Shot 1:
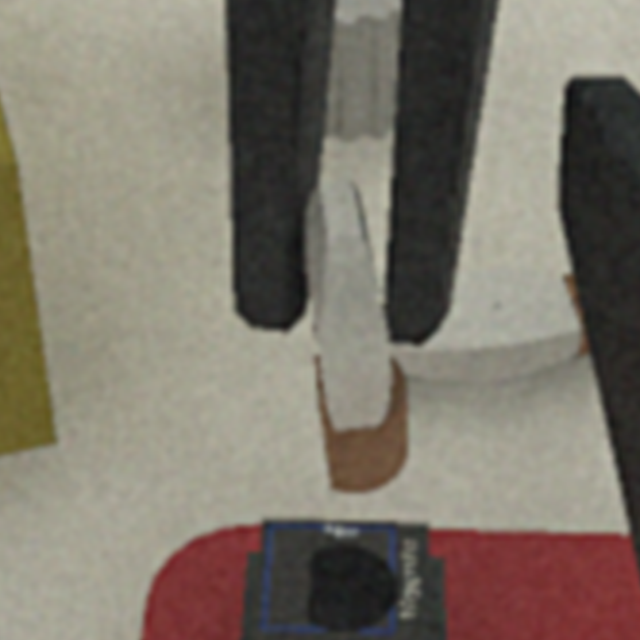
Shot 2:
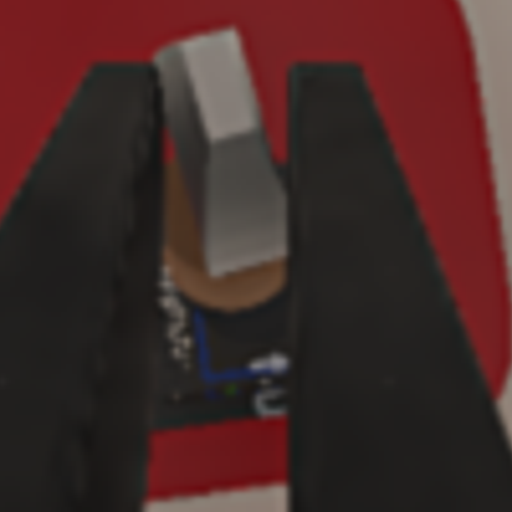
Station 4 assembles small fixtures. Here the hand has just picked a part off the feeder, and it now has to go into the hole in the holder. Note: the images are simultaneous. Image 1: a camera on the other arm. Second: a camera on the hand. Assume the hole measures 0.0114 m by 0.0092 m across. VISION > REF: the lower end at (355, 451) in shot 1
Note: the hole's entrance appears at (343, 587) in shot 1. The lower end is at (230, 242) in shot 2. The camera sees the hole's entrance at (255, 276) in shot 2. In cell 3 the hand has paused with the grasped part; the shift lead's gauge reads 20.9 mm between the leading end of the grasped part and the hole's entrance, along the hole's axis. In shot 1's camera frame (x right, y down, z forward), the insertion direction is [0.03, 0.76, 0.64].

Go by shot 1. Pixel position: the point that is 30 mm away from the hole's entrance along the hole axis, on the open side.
(342, 388)
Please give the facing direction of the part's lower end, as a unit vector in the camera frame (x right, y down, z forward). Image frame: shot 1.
[0.07, 0.69, 0.72]
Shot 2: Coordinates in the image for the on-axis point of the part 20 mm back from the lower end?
(223, 162)
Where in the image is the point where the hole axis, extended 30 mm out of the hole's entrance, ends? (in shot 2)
(241, 217)
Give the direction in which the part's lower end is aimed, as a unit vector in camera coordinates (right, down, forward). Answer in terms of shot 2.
[0.00, 0.30, 0.95]
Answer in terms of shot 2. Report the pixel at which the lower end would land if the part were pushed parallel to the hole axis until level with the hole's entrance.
(240, 281)
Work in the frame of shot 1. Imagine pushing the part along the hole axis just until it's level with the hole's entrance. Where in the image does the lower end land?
(355, 586)
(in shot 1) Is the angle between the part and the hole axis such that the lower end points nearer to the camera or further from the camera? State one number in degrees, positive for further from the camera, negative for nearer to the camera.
6.4
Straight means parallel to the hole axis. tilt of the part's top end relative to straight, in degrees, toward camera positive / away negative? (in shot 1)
+6.4°
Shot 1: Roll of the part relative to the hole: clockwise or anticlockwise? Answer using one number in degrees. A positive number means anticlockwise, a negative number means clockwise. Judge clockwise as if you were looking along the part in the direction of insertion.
8.9
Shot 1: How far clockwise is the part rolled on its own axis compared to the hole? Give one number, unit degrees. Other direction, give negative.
-8.9
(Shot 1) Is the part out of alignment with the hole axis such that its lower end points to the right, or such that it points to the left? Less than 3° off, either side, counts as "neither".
neither
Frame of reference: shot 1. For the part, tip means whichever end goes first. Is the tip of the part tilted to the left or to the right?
The tip is tilted to the right.
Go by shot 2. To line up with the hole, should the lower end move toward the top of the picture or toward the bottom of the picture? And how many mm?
0.4 mm up
